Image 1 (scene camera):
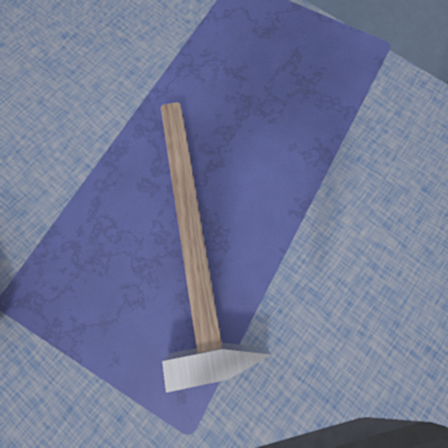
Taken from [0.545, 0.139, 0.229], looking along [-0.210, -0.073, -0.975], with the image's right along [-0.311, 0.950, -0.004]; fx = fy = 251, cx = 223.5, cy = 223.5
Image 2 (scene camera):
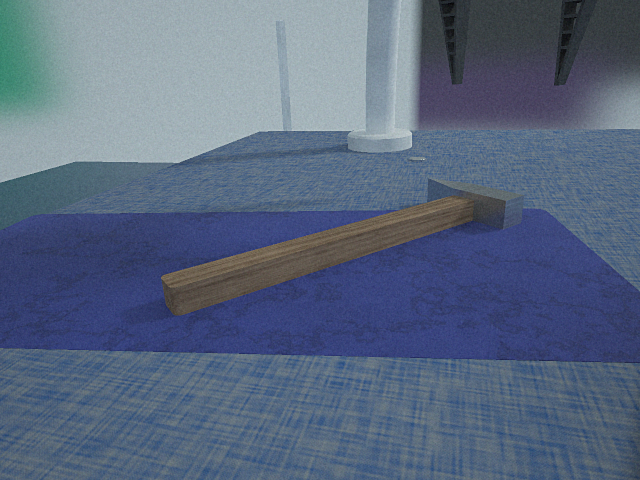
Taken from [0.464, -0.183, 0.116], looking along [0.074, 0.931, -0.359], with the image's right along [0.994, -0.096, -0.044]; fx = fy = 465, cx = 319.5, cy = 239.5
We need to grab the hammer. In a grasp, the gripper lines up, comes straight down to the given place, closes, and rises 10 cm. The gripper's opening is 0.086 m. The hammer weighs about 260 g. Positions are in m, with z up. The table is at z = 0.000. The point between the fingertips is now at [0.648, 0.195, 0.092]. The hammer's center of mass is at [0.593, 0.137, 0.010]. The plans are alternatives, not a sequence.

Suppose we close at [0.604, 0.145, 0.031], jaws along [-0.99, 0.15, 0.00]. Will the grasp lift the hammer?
No.

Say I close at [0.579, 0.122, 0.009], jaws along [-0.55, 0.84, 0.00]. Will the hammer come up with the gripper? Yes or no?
Yes

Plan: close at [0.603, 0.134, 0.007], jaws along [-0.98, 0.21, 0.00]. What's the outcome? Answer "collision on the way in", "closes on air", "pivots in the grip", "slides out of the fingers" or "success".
success

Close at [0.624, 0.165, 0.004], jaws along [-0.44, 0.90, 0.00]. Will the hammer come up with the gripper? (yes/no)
no
